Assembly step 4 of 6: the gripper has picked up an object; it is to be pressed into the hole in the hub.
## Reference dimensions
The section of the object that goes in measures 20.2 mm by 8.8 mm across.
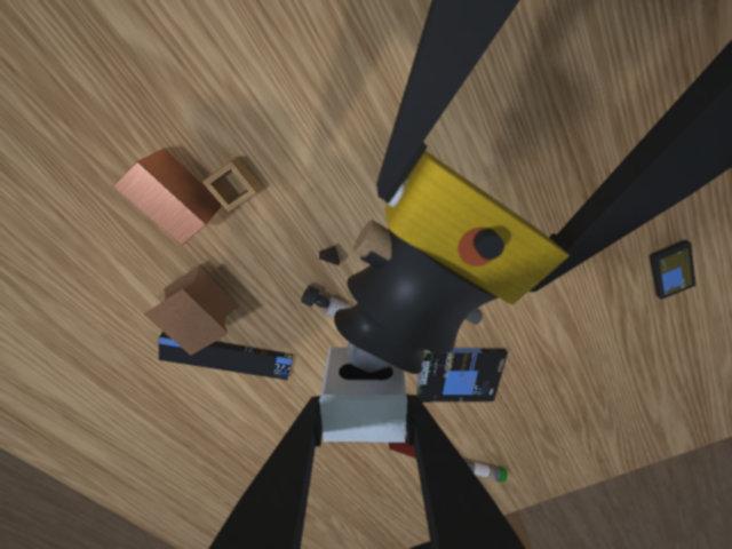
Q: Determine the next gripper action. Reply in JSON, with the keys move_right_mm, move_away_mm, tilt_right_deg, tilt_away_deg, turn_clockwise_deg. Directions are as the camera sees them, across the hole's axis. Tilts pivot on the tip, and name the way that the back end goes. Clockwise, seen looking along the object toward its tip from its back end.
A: {"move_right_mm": 1.9, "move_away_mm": -0.5, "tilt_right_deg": -33, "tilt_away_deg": 0, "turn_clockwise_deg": 2}

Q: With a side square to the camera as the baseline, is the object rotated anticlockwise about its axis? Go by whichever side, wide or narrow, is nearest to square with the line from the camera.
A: Yes
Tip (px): (360, 364)
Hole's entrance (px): (365, 371)
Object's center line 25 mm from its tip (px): (398, 316)
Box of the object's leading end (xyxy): [347, 355, 373, 372]
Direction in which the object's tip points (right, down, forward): [-0.54, 0.75, 0.38]
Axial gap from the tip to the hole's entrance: 3.3 mm
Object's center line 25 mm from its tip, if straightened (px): (359, 307)
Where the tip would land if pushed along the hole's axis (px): (360, 370)
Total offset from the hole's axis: 2.0 mm
